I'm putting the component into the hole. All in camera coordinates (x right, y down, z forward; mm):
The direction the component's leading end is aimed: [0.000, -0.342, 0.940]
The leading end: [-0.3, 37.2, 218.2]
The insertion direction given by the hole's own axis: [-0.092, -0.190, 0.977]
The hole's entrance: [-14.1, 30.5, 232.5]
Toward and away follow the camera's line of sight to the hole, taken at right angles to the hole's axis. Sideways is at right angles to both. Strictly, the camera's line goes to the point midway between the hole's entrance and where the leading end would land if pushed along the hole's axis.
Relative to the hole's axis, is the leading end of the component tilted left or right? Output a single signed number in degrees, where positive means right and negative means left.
6.7
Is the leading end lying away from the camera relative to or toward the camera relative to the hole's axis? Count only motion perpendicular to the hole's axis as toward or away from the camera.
away
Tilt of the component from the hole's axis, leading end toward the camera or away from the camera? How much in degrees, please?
toward, 8.1°
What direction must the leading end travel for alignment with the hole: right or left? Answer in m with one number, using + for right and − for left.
-0.012
